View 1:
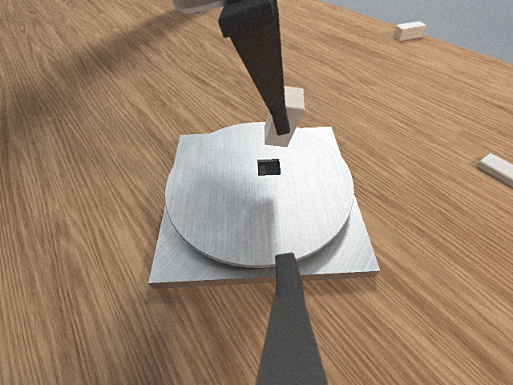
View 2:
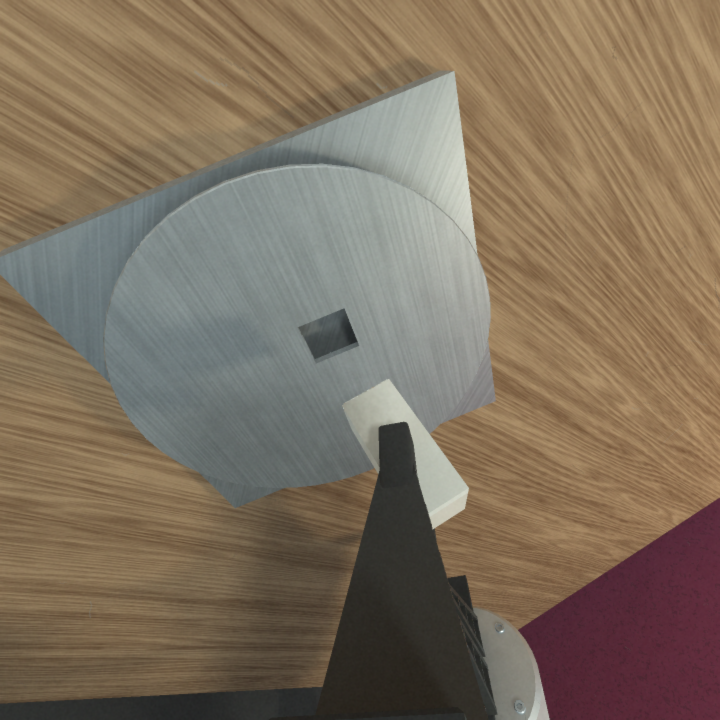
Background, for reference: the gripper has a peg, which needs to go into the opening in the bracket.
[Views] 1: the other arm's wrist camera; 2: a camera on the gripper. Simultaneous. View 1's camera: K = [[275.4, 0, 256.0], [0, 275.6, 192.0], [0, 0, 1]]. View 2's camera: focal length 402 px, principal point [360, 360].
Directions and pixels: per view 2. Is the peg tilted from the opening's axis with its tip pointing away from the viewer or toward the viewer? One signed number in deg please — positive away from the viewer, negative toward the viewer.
-15
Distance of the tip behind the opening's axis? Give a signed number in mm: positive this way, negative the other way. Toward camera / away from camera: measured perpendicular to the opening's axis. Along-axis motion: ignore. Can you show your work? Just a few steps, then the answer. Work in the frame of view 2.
View 2: tip at [368, 403], opening at [329, 336]
View 1: tip at [275, 136], opening at [268, 167]
Let g be the gap along the axis, d the offset away from view 2's camera, and s the offset to the right in view 2
s ≈ 4.5 mm
In view 2 it looks 22.5 mm out along the axis: 0.56 g + 0.82 d - 0.02 s = 22.5
In view 1 it looks 20.1 mm out along the axis: 0.7 g - 0.71 d + 0.01 s = 20.1
Solving: g = 33.4 mm, d = 4.7 mm
Answer: 4.7
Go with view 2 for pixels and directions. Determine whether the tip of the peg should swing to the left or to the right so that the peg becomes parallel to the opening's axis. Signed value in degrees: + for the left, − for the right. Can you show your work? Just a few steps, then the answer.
Tip at [368, 403]
30 mm back along its center line: [424, 489]
If it were straight, that would be at [400, 486]
The difference has a component of 23.3 px to the right
At about 4.01 px/mm, that's 23.3 / 4.01 = 5.8 mm
Its rear end leans asin(5.8 / 30) = 11° that way, so its tip points to the left
Answer: -11
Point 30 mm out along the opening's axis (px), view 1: [268, 136]
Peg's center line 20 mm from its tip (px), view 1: [282, 117]
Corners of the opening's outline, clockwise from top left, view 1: [257, 159], [279, 158], [281, 174], [258, 175]
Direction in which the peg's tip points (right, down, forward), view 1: [-0.15, 0.40, 0.90]
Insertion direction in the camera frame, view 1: [0.04, 0.63, 0.77]
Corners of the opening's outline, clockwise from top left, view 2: [297, 327], [344, 308], [359, 345], [315, 363]
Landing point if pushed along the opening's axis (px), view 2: [344, 342]
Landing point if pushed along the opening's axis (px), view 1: [274, 171]
